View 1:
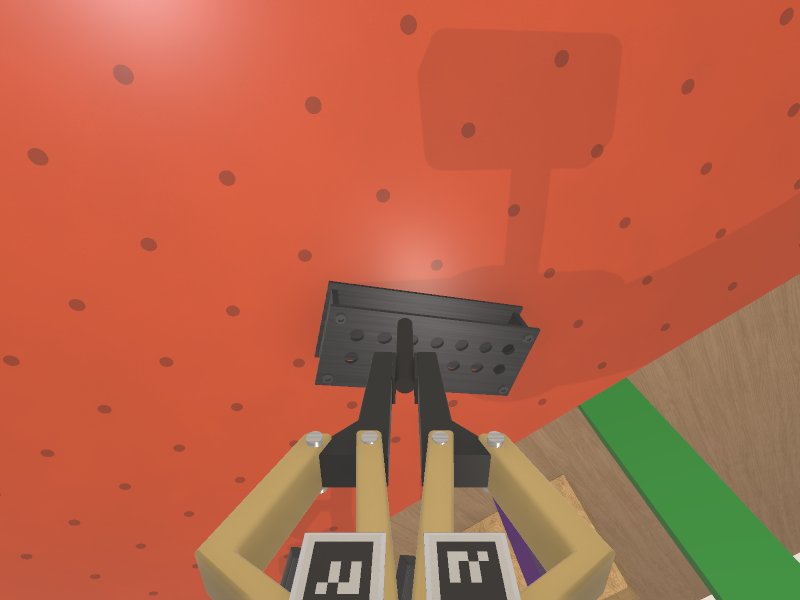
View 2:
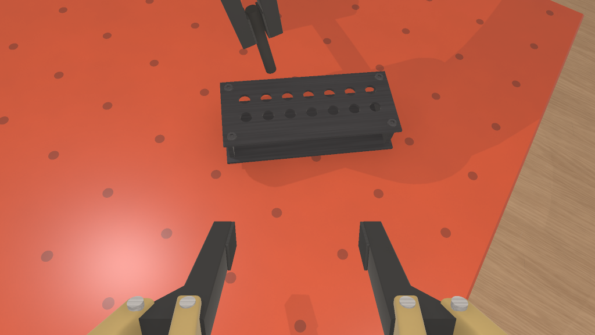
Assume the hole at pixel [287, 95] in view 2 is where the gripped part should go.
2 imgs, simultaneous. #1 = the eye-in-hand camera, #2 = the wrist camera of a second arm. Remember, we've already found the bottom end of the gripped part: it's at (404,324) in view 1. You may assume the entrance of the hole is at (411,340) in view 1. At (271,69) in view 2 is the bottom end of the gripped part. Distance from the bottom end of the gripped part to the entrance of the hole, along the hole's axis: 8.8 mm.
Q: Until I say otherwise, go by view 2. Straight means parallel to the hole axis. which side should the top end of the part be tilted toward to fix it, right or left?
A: right
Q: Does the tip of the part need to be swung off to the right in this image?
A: No.
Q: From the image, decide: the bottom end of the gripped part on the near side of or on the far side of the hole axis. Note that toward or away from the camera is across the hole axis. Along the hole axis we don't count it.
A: far side
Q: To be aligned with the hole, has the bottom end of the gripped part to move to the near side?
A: yes
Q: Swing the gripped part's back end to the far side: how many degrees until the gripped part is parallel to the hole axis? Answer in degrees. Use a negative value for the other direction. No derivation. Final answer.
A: -4
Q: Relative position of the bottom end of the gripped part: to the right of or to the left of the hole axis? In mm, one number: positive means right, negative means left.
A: -10.8
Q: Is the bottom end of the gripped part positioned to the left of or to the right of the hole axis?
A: left
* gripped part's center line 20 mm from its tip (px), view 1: (404,347)
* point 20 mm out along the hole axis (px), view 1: (420,367)
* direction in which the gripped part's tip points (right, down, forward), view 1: [0.00, -0.40, 0.91]
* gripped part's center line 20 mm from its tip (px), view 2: (263,45)
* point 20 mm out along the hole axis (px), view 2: (288,75)
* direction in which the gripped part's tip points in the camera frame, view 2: [0.17, 0.50, 0.85]
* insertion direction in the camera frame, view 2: [-0.05, 0.45, 0.89]
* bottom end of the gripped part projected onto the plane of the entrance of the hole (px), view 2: (271,78)
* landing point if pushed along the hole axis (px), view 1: (401,313)
